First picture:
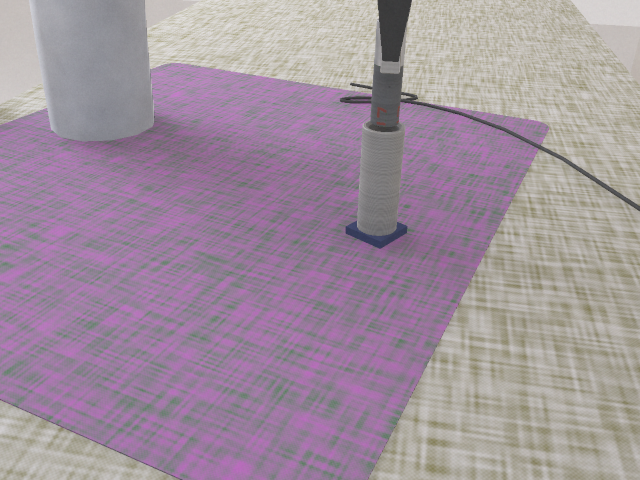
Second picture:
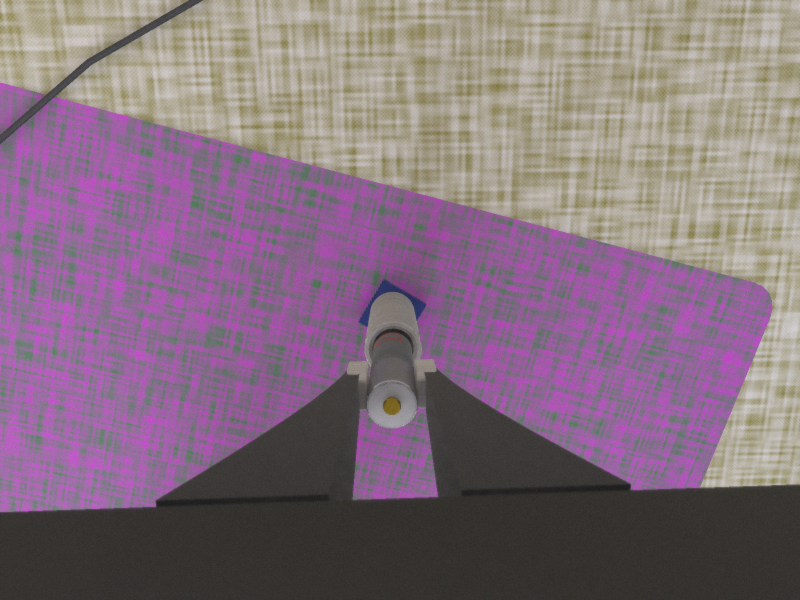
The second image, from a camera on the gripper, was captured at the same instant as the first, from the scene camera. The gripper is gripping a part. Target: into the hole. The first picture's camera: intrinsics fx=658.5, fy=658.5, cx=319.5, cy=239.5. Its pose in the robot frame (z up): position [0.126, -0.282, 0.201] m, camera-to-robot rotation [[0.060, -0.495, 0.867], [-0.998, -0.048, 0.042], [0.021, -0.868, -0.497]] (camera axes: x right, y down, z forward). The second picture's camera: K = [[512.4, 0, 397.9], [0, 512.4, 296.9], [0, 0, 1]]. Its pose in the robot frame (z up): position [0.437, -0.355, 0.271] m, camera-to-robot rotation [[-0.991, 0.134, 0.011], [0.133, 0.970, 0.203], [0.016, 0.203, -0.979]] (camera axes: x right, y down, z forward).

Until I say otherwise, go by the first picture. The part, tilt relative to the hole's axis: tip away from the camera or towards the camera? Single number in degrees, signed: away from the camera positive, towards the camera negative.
0

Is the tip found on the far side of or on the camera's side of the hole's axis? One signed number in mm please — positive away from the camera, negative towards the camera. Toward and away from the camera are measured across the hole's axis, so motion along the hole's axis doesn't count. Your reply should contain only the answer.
+0.2
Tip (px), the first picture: (384, 122)
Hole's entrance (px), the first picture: (384, 125)
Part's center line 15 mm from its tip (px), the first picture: (386, 93)
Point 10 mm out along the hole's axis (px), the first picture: (385, 106)
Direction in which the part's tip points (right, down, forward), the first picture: [-0.03, 0.87, 0.49]
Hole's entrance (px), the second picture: (393, 349)
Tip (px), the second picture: (392, 350)
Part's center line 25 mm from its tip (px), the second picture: (392, 373)
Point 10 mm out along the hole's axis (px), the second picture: (393, 358)
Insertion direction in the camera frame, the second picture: [-0.02, -0.20, 0.98]
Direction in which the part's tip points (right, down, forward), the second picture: [-0.01, -0.20, 0.98]
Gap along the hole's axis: 1.4 mm
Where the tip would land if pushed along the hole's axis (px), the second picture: (392, 349)
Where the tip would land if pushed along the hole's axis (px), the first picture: (384, 125)
